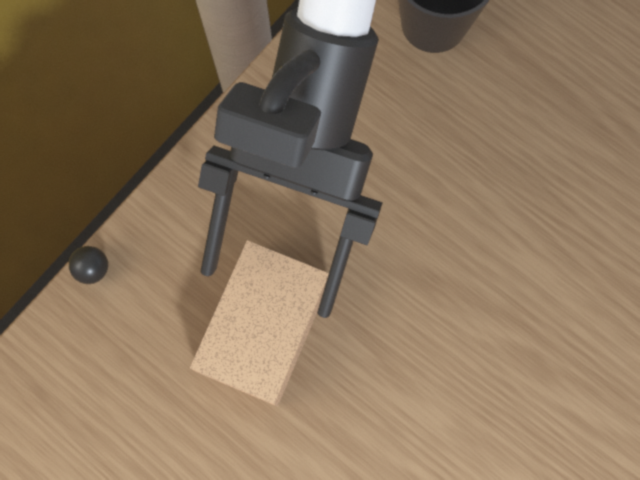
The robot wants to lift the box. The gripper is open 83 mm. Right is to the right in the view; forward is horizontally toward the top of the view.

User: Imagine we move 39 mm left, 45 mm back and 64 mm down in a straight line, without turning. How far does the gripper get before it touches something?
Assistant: About 34 mm
